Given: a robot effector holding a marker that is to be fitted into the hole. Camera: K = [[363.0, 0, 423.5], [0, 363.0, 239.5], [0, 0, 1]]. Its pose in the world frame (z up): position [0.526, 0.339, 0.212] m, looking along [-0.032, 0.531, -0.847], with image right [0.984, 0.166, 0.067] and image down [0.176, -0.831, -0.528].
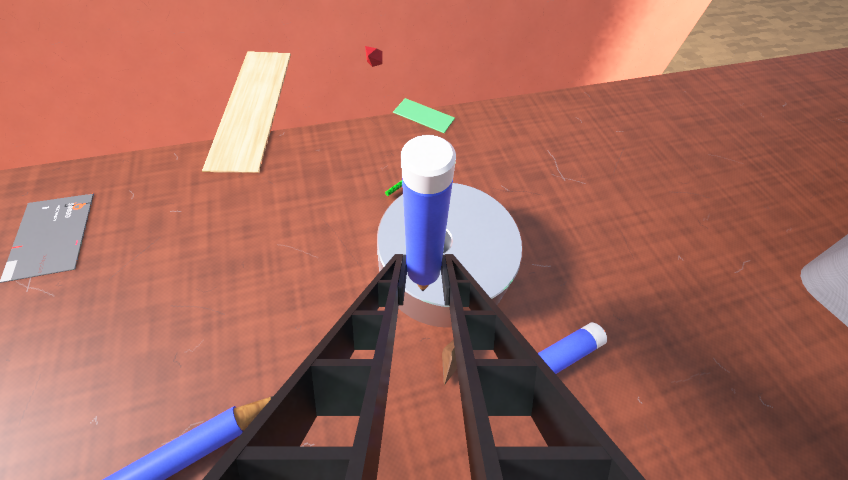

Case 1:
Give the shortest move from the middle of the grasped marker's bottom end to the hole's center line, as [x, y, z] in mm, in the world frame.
[0.9, 43.5, 0.0]

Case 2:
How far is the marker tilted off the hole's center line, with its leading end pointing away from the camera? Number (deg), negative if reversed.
2

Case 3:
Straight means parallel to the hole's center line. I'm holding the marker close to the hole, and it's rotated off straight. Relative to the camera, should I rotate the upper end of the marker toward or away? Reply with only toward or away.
away

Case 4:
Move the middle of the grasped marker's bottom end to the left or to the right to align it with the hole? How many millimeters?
right, 2 mm

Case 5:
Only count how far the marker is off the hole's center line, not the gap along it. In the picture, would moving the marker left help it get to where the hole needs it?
No

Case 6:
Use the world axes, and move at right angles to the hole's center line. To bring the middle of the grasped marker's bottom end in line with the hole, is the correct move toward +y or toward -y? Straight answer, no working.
+y

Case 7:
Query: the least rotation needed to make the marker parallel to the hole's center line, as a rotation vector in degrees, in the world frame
[-3, 2, 0]

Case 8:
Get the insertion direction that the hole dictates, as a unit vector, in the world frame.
[0.00, 0.00, -1.00]

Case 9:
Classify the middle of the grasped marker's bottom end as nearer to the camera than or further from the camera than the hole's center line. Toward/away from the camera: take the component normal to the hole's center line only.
nearer

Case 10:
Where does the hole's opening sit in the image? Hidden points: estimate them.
(434, 239)

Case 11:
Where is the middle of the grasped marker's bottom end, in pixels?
(422, 289)

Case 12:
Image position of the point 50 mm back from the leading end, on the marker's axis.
(425, 235)

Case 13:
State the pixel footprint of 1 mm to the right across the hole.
1.7

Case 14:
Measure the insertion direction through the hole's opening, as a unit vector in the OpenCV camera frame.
[-0.07, 0.53, 0.85]

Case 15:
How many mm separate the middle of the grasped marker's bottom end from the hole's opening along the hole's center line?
24 mm

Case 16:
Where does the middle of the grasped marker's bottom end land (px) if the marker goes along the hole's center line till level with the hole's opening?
(420, 308)
